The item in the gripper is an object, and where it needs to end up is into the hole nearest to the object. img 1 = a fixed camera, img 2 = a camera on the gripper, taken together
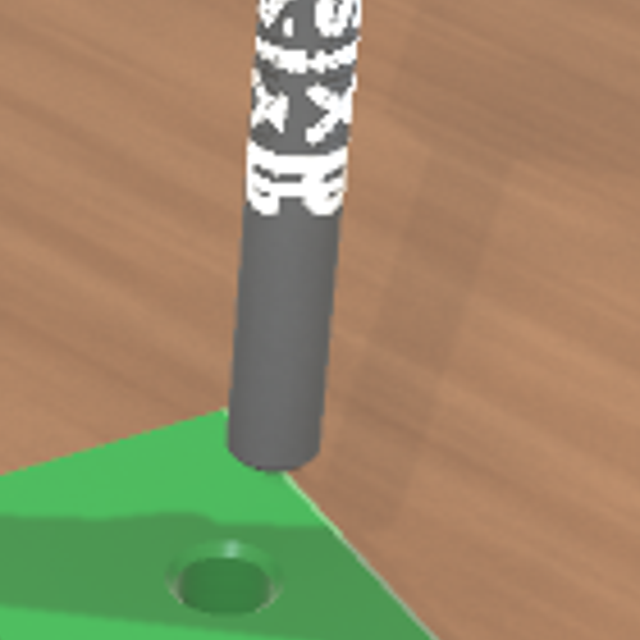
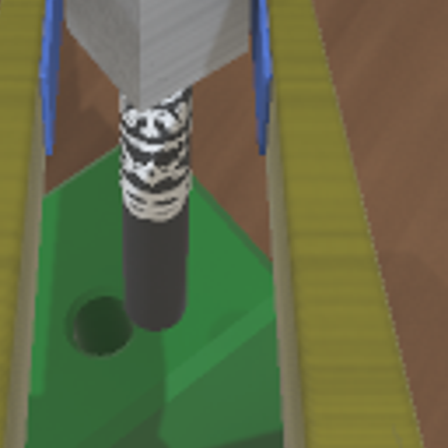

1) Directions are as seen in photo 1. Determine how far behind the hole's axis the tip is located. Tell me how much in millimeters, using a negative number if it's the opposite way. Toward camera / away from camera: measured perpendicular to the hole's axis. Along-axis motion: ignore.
7
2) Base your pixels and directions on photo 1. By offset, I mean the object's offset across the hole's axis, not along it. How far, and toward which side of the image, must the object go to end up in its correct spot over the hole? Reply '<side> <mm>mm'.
left 3mm
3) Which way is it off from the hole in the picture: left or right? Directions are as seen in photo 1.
Right
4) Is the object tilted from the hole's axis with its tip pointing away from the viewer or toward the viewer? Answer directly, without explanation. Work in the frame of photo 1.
Toward
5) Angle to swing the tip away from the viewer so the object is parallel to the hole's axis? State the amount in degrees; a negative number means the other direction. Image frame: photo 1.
7
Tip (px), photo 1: (272, 454)
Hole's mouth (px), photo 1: (224, 577)
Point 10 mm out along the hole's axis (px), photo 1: (231, 477)
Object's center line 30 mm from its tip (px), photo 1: (301, 109)
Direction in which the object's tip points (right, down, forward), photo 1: [0.00, 0.80, 0.60]
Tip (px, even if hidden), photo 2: (155, 305)
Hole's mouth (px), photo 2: (102, 321)
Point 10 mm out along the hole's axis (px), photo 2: (91, 276)
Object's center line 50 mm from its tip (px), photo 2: (156, 26)
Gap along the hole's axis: 7 mm
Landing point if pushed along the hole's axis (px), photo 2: (161, 337)
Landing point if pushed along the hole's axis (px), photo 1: (267, 524)
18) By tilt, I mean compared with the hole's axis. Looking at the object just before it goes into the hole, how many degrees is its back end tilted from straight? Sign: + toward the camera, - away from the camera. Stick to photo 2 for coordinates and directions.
+2°
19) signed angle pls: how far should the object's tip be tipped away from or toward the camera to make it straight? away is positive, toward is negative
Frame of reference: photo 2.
-2°
